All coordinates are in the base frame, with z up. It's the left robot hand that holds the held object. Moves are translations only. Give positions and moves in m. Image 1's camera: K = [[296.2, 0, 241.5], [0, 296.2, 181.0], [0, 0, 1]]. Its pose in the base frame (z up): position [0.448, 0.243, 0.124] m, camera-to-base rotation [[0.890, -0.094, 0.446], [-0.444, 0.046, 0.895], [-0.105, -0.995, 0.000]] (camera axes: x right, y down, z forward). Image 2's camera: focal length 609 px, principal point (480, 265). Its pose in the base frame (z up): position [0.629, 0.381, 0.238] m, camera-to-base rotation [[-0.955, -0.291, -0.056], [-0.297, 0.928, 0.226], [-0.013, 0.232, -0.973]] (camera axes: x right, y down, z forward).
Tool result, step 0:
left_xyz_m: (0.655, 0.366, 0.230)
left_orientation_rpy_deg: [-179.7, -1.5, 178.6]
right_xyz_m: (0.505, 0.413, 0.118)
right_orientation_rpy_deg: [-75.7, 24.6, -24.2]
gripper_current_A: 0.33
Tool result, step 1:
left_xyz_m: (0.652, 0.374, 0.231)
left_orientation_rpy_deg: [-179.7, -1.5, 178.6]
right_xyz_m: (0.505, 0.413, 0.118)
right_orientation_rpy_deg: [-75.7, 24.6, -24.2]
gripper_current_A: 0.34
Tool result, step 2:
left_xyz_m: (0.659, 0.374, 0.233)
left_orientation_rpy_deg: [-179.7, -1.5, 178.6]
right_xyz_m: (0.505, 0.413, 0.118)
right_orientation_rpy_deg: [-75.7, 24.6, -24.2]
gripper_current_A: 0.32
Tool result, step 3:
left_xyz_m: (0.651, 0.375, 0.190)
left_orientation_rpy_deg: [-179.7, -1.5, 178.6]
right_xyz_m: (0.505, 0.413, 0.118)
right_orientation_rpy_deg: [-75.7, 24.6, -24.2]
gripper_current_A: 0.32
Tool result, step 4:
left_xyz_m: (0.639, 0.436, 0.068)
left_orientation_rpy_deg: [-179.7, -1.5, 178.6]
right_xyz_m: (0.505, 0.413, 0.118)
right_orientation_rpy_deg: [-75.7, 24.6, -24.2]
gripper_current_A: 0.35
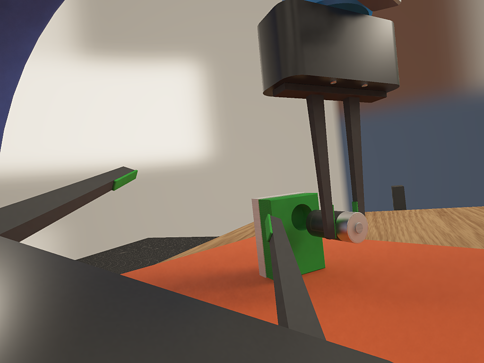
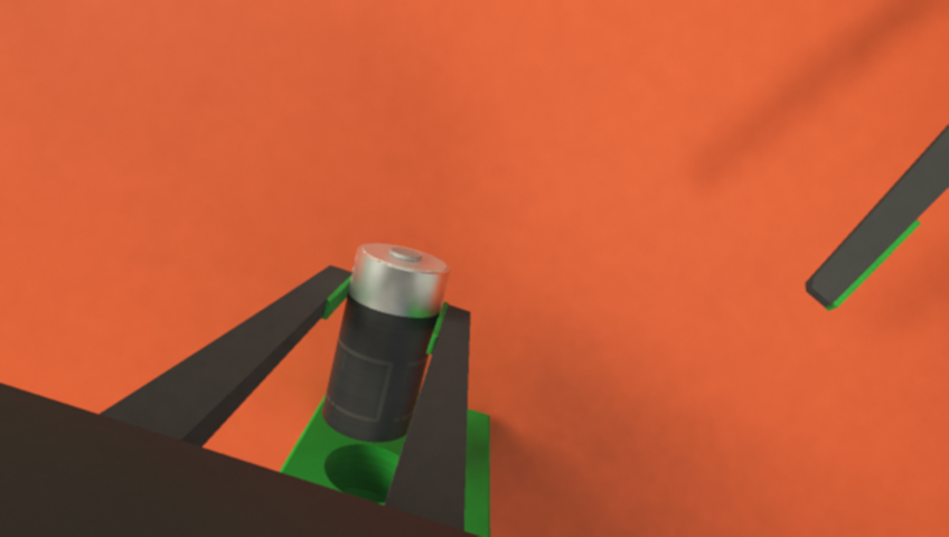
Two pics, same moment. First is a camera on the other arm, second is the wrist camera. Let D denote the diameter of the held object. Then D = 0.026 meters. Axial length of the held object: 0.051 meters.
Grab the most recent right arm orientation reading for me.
[-75.7, 24.6, -24.2]

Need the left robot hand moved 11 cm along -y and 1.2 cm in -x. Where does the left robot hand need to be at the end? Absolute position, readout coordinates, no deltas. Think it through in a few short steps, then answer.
Now at (0.639, 0.436, 0.068)
Move by (-0.012, -0.110, 0.000)
x: 0.639 - 0.012 = 0.627
y: 0.436 - 0.110 = 0.326
z: 0.068 + 0.000 = 0.068
Answer: (0.627, 0.326, 0.068)
